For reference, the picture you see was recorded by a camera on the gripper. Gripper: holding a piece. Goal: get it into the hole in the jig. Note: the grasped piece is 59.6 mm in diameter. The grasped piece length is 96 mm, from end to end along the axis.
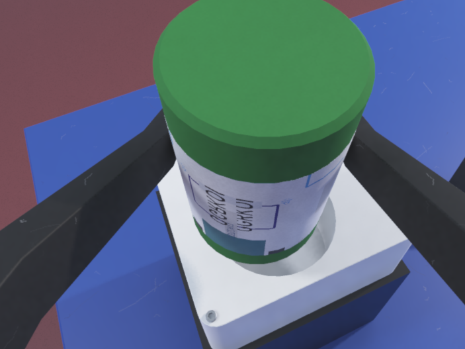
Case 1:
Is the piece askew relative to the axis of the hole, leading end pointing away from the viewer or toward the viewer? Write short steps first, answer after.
If it were straight, the piece would be seen about 30° from end-on
It's seen about 24° from end-on
Its top leans 30 - 24 = 6° toward the viewer, so its leading end points away from the viewer
Answer: away
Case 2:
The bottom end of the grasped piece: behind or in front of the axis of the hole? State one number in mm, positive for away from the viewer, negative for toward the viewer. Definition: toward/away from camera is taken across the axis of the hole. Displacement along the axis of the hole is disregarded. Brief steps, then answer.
Leading end at x=256, y=200, hole at x=274, y=214
Gap along the axis ≈ 34.3 mm
Pushed straight in, it lands at x=256, y=233
Its miss has a component of 19.2 px toward the viewer
Scale that way ≈ 1.71 px/mm
Offset = 19.2 / 1.71 = 11.2 mm
Answer: -11.2
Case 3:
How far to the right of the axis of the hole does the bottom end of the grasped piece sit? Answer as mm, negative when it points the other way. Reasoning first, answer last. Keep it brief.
Leading end at x=256, y=200, hole at x=274, y=214
Gap along the axis ≈ 34.3 mm
Pushed straight in, it lands at x=256, y=233
Its miss has a component of 17.2 px to the left
Scale that way ≈ 1.85 px/mm
Offset = 17.2 / 1.85 = 9.3 mm
Answer: -9.3
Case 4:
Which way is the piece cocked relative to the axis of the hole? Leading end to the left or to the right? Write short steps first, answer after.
Leading end at x=256, y=200
50 mm back along its center line: x=259, y=142
If it were straight, that would be at x=255, y=130
The difference has a component of 4.7 px to the right
At about 2.73 px/mm, that's 4.7 / 2.73 = 1.7 mm
Its top leans asin(1.7 / 50) = 2° that way, so its leading end points to the left
Answer: left
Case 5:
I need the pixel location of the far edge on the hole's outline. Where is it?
x=274, y=164
